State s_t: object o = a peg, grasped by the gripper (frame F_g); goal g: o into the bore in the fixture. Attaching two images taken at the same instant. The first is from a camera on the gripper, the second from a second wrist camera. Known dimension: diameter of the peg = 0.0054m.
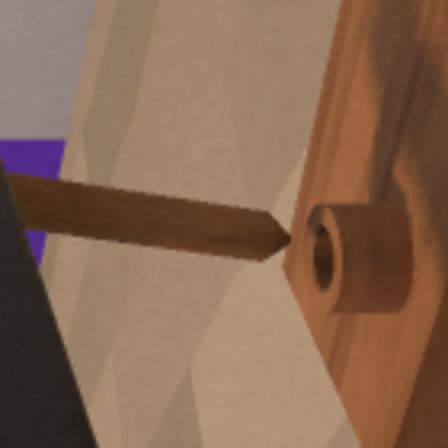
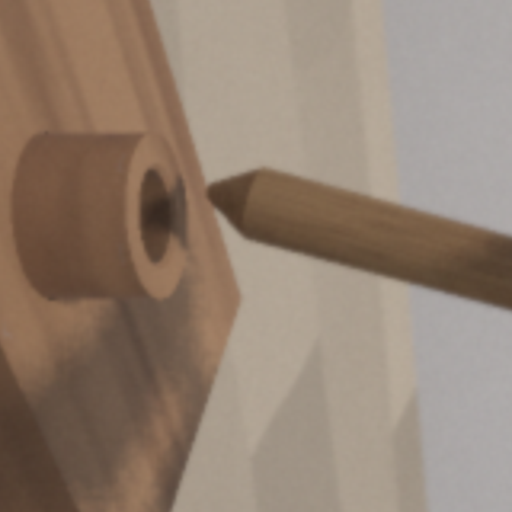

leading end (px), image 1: [288, 240]
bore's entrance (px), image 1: [321, 259]
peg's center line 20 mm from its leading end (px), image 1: [117, 215]
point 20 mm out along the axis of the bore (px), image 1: [130, 262]
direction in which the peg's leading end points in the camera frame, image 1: [0.94, 0.14, 0.31]
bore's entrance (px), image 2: [158, 216]
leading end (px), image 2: [208, 190]
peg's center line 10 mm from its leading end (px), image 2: [350, 229]
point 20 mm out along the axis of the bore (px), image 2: [451, 214]
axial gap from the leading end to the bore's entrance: 2.6 mm
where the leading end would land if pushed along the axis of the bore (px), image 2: [170, 190]
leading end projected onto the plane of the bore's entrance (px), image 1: [313, 239]
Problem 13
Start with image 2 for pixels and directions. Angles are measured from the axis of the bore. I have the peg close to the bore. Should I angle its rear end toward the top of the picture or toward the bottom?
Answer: Top
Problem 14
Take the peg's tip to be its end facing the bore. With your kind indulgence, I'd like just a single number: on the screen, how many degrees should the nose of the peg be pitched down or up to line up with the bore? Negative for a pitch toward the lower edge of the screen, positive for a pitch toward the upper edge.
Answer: -16°
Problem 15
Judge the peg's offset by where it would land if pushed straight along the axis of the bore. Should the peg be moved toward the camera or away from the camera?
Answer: toward the camera
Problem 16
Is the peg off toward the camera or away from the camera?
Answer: away from the camera
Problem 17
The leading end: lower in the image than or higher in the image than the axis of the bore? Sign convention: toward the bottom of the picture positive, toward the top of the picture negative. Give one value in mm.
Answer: -1.8
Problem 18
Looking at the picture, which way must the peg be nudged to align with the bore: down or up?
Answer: Down
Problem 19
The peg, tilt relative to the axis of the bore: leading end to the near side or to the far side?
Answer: near side
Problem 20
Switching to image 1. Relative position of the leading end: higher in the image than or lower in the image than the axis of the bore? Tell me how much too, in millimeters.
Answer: 2.0 mm higher
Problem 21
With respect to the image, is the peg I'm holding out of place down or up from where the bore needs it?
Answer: up
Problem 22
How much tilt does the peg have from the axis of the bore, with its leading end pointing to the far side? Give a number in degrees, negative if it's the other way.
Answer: +15
